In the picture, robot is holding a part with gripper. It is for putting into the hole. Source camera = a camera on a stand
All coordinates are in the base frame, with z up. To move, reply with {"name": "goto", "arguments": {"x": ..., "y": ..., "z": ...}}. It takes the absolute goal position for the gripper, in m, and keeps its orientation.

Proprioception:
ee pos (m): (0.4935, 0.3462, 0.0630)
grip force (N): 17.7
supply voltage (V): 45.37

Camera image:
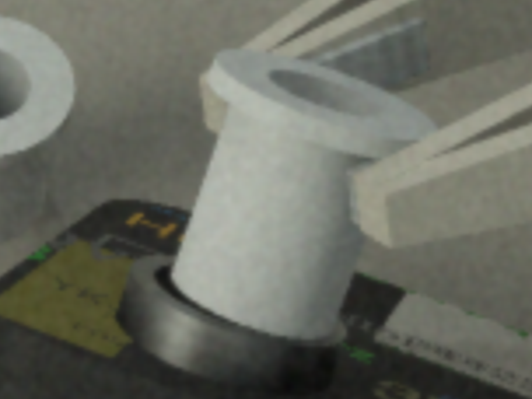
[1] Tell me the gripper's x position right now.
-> 0.4935 m

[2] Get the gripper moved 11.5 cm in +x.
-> {"name": "goto", "arguments": {"x": 0.6085, "y": 0.3462, "z": 0.0630}}
